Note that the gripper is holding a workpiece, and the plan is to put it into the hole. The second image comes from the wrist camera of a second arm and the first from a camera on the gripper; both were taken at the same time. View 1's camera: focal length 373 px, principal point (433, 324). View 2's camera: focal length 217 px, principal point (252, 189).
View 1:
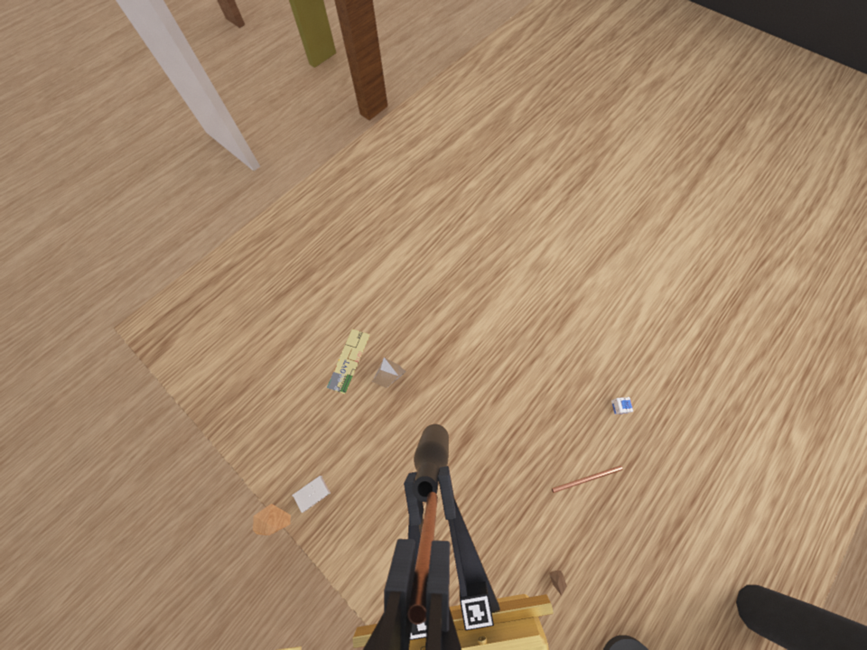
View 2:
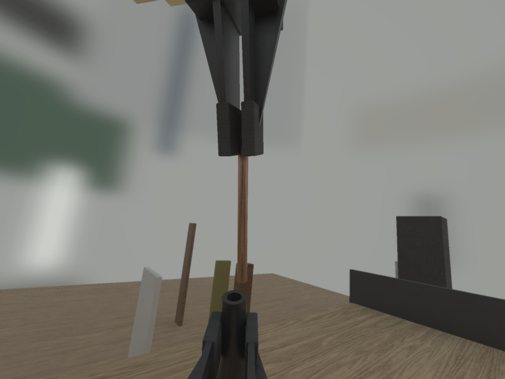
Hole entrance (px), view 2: (234, 296)
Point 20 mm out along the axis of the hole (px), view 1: (422, 501)
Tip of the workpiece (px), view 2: (242, 280)
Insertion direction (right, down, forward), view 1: [0.05, 0.09, 0.99]
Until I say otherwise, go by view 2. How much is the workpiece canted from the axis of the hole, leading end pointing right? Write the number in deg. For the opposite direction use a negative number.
0
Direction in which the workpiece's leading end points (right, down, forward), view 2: [-0.01, 1.00, 0.09]
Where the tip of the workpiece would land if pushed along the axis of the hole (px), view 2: (241, 298)
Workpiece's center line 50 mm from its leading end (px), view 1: (427, 540)
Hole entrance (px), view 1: (425, 489)
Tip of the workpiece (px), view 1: (432, 497)
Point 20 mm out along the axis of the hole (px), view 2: (234, 265)
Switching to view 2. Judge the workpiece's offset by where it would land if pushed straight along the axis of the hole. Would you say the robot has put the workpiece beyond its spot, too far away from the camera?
No
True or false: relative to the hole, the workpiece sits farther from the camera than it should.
False
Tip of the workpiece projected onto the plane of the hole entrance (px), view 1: (433, 490)
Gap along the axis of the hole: 11.3 mm
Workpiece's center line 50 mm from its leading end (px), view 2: (242, 197)
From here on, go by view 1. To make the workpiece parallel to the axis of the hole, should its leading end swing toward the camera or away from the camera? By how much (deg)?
0°
